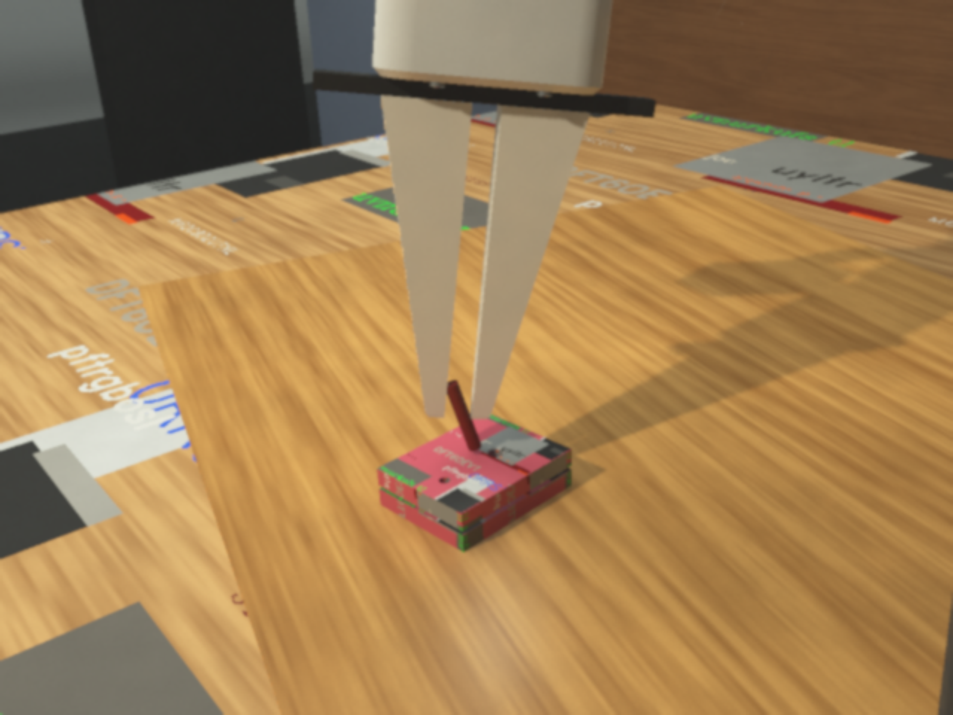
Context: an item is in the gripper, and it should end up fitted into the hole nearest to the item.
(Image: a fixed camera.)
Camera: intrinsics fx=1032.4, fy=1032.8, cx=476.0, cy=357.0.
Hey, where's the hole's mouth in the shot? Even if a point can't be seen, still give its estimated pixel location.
[495, 452]
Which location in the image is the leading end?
[475, 447]
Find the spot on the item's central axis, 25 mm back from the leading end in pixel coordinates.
[453, 389]
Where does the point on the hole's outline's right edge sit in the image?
[503, 451]
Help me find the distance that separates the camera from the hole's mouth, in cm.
37.7 cm
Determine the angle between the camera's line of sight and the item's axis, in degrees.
61°
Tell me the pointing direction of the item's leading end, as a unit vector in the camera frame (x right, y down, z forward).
[0.31, 0.85, 0.42]
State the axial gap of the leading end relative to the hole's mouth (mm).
2.3 mm
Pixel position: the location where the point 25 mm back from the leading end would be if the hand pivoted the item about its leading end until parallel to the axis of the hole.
[471, 385]
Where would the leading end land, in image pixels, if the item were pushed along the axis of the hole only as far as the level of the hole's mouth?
[475, 452]
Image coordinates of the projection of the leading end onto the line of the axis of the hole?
[495, 446]
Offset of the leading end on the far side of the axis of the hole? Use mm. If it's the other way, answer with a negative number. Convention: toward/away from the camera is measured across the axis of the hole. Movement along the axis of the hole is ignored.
0.4
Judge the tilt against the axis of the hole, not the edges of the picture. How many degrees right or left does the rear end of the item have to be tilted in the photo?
16° right.
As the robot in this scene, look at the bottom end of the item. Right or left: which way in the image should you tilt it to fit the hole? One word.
left
